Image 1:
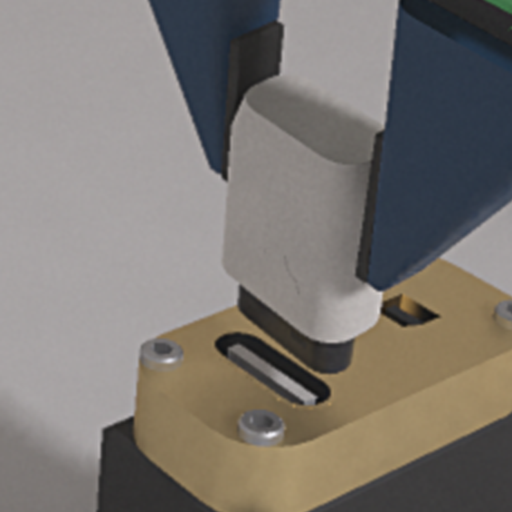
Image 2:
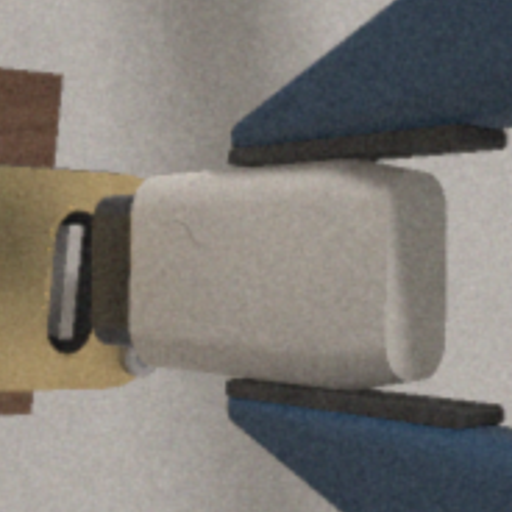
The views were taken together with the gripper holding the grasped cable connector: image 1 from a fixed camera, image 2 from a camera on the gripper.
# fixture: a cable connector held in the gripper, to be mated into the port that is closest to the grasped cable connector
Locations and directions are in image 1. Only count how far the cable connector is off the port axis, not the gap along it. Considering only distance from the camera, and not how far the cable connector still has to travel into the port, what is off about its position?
It is too close to the camera
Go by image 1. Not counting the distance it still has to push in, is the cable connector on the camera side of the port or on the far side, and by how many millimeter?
On the camera side, 1.6 mm.
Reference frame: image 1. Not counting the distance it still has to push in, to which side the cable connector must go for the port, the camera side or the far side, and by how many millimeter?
To the far side, 1.6 mm.
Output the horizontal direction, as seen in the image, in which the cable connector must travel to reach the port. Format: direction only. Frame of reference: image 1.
left
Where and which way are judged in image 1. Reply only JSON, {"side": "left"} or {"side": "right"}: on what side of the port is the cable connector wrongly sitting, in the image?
{"side": "right"}
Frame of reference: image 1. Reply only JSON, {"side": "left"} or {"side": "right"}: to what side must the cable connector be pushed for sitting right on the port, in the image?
{"side": "left"}
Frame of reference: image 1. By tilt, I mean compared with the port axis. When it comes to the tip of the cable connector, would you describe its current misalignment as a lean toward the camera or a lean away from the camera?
Away
